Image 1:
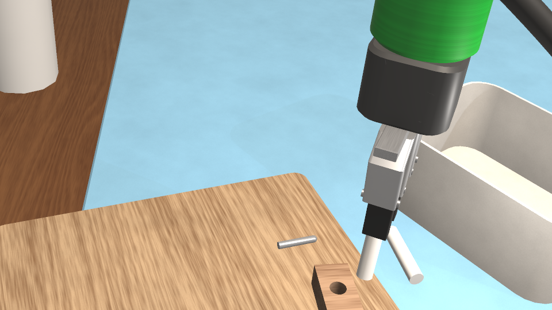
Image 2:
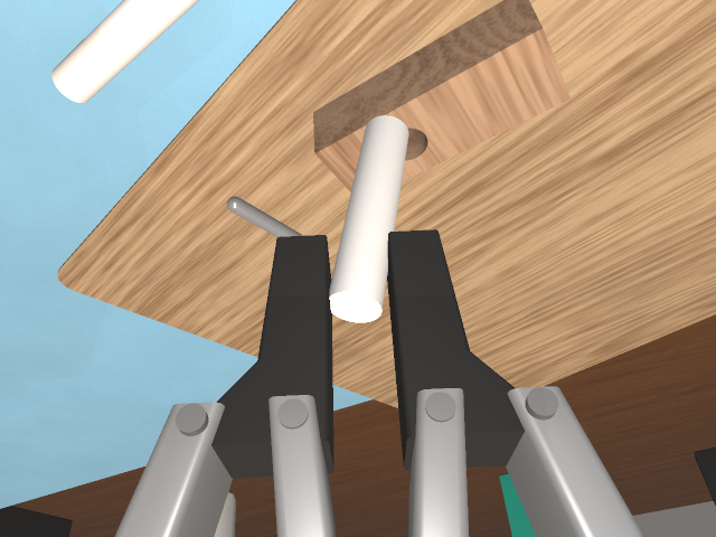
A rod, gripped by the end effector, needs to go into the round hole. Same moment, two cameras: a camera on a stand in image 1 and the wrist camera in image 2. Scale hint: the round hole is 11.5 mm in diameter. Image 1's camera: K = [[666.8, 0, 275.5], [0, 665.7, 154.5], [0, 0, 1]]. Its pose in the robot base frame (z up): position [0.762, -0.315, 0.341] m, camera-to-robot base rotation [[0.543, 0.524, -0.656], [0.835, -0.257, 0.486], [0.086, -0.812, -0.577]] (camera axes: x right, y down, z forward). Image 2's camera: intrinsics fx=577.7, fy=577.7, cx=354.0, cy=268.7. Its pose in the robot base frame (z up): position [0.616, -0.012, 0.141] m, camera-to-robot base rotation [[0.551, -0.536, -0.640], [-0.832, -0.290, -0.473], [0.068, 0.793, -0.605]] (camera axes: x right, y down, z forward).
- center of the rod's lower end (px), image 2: [386, 133]
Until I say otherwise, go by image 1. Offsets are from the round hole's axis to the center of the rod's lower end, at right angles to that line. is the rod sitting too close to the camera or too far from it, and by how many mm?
too far from the camera, 5.0 mm
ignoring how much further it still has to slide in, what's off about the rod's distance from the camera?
it's too far
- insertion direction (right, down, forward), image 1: [-0.09, 0.81, 0.58]
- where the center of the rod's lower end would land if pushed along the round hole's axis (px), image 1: [361, 288]
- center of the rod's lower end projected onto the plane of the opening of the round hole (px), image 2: [382, 103]
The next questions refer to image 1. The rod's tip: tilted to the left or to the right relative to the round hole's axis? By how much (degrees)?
1° left
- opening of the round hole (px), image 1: [338, 288]
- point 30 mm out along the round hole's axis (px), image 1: [344, 255]
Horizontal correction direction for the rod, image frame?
left
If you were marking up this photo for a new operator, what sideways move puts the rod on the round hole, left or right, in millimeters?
Left, 15.0 mm
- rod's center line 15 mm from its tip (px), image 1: [369, 256]
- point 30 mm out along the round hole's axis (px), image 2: [422, 226]
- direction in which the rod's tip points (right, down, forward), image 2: [0.16, -0.79, 0.59]
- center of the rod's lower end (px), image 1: [364, 275]
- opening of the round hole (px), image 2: [407, 144]
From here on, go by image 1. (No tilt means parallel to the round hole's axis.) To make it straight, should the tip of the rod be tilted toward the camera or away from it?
The tip should be tilted 13° away from the camera.
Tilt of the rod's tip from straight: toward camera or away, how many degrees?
Toward, 13°
